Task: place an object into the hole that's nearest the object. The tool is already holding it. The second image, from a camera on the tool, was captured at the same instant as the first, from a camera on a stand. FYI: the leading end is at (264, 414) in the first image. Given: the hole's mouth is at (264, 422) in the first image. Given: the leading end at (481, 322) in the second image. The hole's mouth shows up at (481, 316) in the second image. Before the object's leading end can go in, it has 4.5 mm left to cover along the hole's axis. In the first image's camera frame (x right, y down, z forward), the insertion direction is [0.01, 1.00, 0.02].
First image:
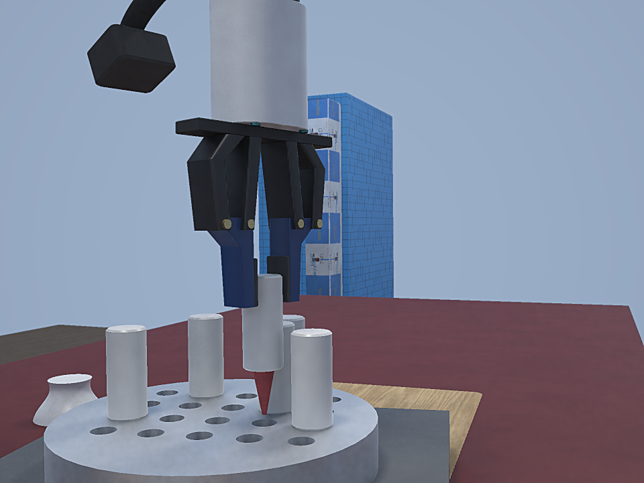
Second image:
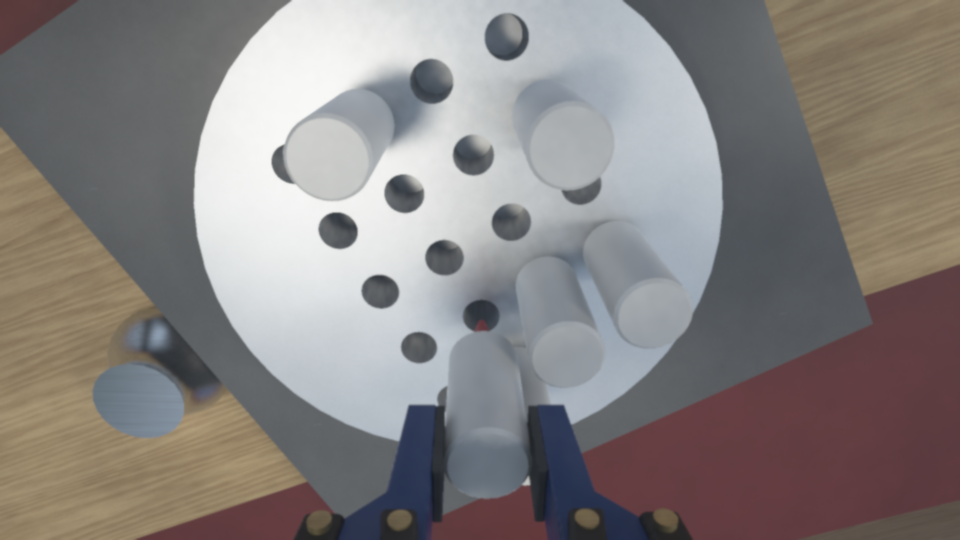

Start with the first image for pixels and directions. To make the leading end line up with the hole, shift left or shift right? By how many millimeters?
left, 0.1 mm
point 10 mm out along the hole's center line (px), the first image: (264, 403)
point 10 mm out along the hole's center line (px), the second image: (481, 330)
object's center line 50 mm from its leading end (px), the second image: (485, 410)
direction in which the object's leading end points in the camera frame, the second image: [-0.02, -0.39, 0.92]
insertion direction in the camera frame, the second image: [-0.02, -0.39, 0.92]
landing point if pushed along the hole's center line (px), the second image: (481, 316)
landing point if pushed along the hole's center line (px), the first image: (264, 422)
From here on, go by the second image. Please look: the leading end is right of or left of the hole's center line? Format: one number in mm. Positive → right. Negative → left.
0.0
